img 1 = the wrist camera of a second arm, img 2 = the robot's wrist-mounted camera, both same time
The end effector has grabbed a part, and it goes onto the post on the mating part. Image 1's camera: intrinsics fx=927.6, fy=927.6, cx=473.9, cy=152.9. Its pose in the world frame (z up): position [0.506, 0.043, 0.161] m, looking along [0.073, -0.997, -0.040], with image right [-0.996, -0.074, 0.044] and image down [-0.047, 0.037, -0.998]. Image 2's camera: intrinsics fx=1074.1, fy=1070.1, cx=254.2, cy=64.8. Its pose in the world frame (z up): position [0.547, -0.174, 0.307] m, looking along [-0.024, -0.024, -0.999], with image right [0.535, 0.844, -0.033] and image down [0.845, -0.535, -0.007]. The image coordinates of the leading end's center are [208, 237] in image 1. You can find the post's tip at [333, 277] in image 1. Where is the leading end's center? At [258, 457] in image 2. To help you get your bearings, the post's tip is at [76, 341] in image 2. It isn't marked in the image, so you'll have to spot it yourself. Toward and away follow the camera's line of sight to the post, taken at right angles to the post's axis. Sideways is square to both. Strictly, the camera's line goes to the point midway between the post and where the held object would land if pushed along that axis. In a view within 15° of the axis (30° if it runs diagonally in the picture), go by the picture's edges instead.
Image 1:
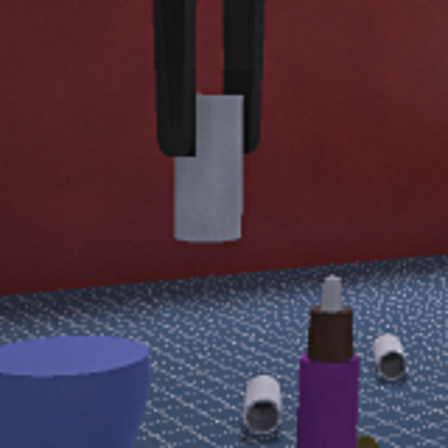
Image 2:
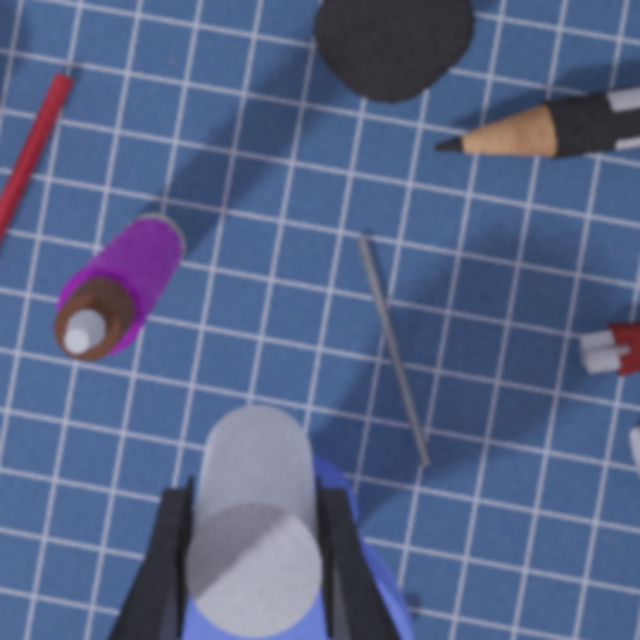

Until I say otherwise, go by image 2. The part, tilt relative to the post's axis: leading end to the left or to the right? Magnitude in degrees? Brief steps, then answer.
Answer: Leading end at [258, 457]
30 mm back along its center line: [254, 534]
If it were straight, that would be at [251, 531]
The difference has a component of 4.1 px to the right
At about 6.99 px/mm, that's 4.1 / 6.99 = 0.6 mm
Its rear end leans asin(0.6 / 30) = 1° that way, so its leading end points to the left
Answer: 1° left

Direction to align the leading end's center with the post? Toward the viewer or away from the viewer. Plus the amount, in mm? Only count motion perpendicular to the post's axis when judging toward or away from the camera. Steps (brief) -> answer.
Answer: Image 2: leading end at [258, 457], post at [76, 341]
Image 1: leading end at [208, 237], post at [333, 277]
Let g be the gap along the axis, d the offset away from image 2's camera, and s the offset to the right in image 2
s ≈ 37.6 mm
In image 2 it looks -3.9 mm out along the axis: 0.31 g + 0.91 d - 0.28 s = -3.9
In image 1 it looks 10.6 mm out along the axis: 0.98 g + 0.16 d - 0.07 s = 10.6
Solving: g = 13.0 mm, d = 2.8 mm
Answer: 2.8 mm toward

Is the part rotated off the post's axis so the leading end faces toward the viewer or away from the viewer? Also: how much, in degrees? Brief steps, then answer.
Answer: If it were straight, the part would be seen about 20° from end-on
It's seen about 21° from end-on
Its rear end leans 21 - 20 = 1° away from the viewer, so its leading end points toward the viewer
Answer: 1° toward

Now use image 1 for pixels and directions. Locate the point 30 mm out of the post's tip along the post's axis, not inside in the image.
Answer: [336, 179]

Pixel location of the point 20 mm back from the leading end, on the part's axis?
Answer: [208, 167]

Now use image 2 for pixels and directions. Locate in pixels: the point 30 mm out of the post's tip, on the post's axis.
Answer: [38, 388]

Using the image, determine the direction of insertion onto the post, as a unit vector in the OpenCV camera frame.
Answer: [0.03, 0.01, 1.00]

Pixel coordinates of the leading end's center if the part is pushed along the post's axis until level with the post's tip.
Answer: [260, 431]

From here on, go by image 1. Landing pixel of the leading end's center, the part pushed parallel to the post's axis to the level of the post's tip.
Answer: [206, 283]

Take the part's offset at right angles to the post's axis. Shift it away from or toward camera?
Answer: Away

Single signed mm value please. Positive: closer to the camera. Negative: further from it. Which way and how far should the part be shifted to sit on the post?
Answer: -10.1
